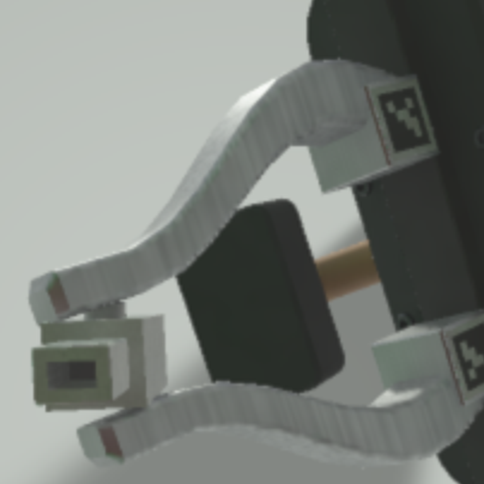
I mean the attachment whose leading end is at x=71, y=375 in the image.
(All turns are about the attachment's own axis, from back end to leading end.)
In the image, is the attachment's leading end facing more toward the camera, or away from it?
Toward
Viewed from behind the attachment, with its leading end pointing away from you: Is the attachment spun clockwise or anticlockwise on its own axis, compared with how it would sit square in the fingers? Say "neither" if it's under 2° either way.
Anticlockwise
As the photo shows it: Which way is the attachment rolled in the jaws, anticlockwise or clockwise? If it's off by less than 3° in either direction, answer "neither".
Clockwise
